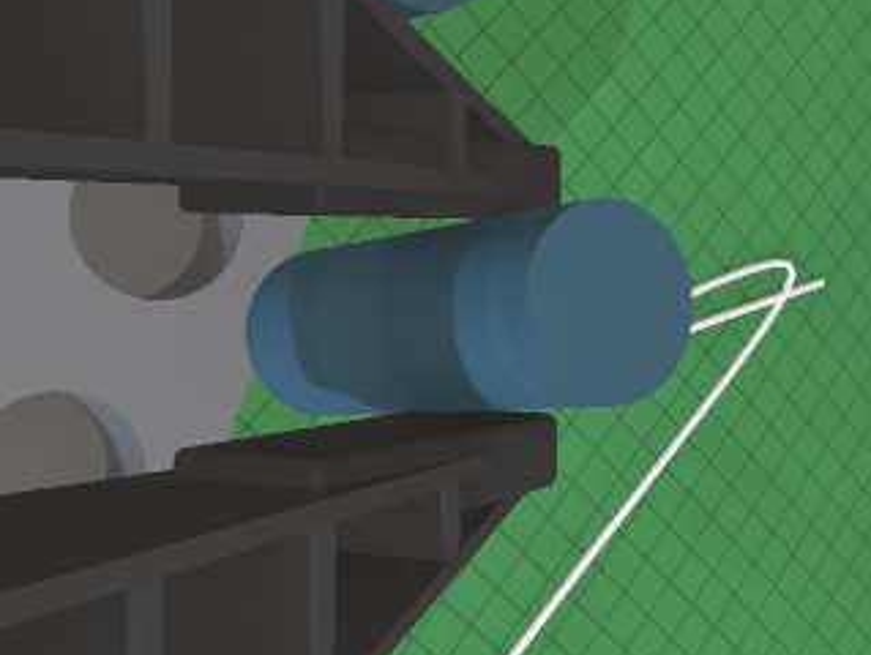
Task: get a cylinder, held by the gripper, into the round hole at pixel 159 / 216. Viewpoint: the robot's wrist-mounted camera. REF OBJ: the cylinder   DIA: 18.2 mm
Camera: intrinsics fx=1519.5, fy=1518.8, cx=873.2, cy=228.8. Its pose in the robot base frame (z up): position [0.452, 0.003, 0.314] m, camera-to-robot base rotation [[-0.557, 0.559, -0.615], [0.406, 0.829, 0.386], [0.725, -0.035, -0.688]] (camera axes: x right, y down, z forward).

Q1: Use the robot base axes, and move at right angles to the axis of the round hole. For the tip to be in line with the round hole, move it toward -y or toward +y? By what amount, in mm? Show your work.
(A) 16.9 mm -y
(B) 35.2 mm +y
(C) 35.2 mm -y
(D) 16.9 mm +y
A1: Move toward the bottom of the picture ≈ -13.5 mm, along [0.55, 0.84, 0.00]
Move away from the viewer ≈ -10.1 mm, along [-0.84, 0.55, 0.00]
y: -13.5 × 0.84 + -10.1 × 0.55 = -16.9 mm
Answer: A
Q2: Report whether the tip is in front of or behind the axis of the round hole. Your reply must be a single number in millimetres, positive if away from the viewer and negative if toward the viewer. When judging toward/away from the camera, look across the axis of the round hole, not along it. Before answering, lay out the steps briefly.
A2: Tip at (327, 332), round hole at (159, 216)
Gap along the axis ≈ 18.8 mm
Pushed straight in, it lands at (250, 330)
Its miss has a component of 87.9 px away from the viewer
Scale that way ≈ 8.73 px/mm
Offset = 87.9 / 8.73 = 10.1 mm
Answer: 10.1
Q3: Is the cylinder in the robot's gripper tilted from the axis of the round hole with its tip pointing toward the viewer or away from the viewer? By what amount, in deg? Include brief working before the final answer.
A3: Tip at (327, 332)
50 mm back along its center line: (612, 301)
If it were straight, that would be at (602, 339)
The difference has a component of 11.7 px away from the viewer
At about 9.4 px/mm, that's 11.7 / 9.4 = 1.2 mm
Its tail end leans asin(1.2 / 50) = 1° that way, so its tip points toward the viewer
Answer: 1 degree toward
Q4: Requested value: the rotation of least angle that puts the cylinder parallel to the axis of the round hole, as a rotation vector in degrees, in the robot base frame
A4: [-2, 3, 0]
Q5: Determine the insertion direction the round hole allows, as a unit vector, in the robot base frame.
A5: [0.00, 0.00, -1.00]
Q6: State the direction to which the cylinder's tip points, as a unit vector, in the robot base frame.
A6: [0.06, 0.04, -1.00]
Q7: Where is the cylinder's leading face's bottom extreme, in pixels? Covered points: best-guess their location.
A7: (332, 415)
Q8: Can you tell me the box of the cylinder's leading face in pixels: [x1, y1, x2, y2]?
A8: [245, 249, 402, 416]
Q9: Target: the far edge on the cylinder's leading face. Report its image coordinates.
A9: (402, 327)
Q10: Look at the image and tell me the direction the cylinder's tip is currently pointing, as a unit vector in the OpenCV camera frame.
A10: [-0.74, 0.10, 0.67]
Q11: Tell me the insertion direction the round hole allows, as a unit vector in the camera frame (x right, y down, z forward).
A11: [-0.72, 0.03, 0.69]
